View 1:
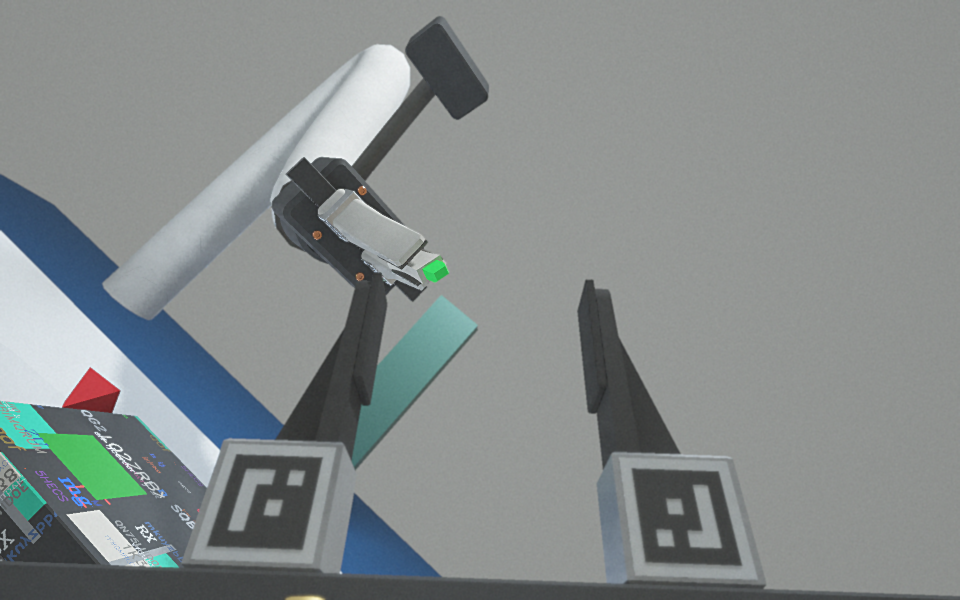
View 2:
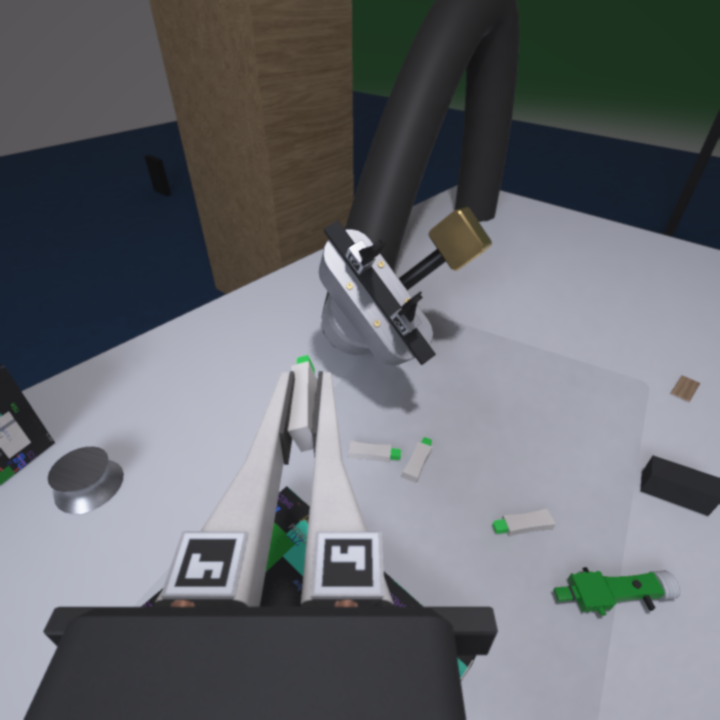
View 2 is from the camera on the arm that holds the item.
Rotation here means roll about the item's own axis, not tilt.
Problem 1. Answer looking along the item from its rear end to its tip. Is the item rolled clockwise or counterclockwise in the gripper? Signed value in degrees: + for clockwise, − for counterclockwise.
-16
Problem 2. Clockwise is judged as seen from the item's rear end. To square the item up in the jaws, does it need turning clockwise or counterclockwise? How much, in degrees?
Clockwise, 16 degrees
